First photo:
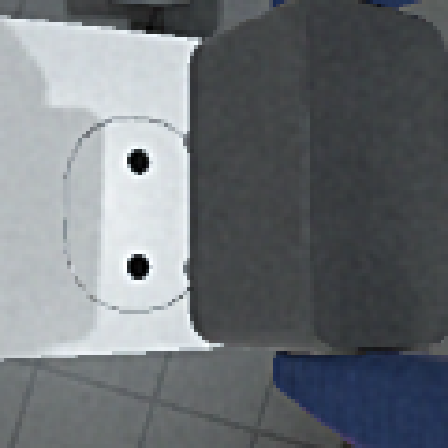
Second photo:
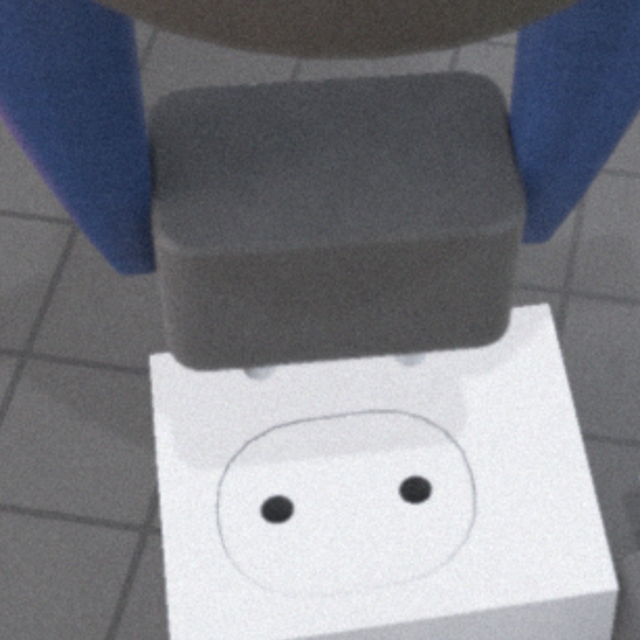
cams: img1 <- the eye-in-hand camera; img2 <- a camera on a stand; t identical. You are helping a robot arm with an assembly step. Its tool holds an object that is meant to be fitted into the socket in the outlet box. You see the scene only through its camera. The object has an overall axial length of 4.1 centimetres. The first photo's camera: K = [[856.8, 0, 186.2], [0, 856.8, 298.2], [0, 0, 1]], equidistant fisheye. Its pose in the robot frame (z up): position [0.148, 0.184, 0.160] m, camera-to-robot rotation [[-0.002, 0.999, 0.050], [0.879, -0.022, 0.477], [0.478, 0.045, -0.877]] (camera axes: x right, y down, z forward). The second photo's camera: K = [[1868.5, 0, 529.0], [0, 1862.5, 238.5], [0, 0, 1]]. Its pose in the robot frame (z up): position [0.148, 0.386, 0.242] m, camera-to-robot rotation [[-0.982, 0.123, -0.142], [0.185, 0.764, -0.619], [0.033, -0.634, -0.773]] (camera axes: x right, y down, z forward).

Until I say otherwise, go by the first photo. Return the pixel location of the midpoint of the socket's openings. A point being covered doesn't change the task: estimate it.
(138, 214)

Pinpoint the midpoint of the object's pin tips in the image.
(193, 205)

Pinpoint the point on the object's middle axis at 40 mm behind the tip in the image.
(380, 173)

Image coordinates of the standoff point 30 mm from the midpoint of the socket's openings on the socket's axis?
(224, 205)

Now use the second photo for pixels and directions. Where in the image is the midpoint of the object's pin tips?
(334, 361)

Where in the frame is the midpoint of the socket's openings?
(346, 499)

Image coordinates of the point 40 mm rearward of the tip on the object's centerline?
(335, 161)

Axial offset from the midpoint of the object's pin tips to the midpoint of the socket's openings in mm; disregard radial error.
27 mm

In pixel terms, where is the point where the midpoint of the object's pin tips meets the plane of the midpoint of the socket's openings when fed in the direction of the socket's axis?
(344, 476)

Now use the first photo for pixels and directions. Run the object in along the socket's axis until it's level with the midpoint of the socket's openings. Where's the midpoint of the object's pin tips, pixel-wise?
(119, 213)

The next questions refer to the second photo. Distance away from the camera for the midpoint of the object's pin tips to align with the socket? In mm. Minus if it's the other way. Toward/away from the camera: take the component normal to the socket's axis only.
-4

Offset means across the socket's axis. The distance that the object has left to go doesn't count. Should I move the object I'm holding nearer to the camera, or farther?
I should move it nearer.

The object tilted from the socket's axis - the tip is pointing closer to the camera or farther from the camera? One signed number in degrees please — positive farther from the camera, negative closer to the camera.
2

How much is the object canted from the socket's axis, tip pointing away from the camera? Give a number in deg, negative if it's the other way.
2

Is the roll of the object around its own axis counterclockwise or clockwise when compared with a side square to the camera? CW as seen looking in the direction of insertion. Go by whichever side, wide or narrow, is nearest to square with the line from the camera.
counterclockwise

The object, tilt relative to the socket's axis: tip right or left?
left

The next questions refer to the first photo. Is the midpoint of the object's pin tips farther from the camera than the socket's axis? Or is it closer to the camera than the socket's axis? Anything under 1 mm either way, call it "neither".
closer

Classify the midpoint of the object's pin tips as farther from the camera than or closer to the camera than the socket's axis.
closer

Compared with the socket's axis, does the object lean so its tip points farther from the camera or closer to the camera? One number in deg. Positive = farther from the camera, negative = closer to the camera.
-3

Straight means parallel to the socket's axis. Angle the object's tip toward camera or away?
away
